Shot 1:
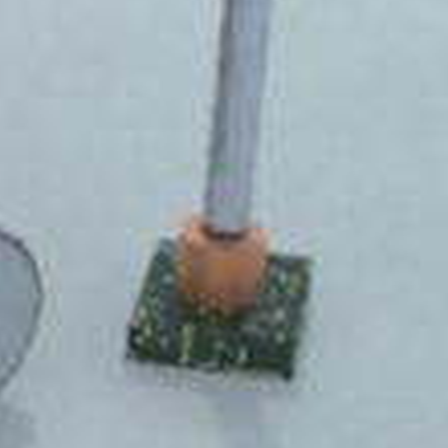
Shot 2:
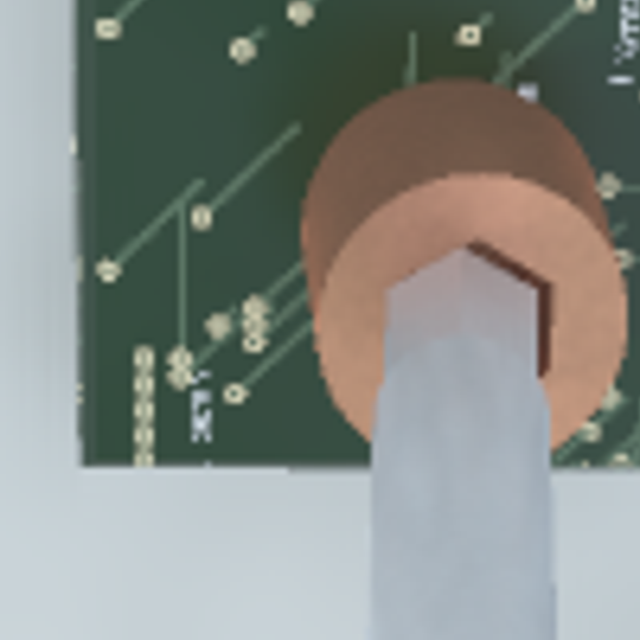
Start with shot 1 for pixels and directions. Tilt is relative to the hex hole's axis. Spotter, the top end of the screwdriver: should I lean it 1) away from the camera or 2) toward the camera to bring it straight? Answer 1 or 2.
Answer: 2
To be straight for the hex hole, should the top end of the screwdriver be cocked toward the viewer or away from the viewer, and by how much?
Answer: Toward the viewer, 5.5°
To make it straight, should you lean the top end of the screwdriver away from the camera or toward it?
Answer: toward
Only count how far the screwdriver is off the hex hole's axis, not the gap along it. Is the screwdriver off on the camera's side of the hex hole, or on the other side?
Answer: the other side
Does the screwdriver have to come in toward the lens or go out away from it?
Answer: in
